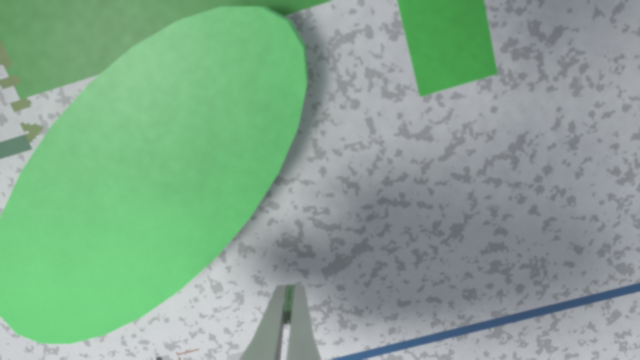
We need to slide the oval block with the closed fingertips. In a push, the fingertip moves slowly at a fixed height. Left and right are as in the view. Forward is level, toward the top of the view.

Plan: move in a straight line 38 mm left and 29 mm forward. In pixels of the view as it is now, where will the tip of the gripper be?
(164, 207)

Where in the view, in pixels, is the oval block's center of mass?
(146, 185)

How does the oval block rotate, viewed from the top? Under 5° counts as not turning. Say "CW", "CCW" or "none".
none

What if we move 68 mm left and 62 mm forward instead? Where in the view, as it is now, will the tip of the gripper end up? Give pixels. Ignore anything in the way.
(44, 95)

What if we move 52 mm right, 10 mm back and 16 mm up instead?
(464, 348)

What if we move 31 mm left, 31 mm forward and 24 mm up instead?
(162, 233)

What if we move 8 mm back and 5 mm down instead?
(292, 303)
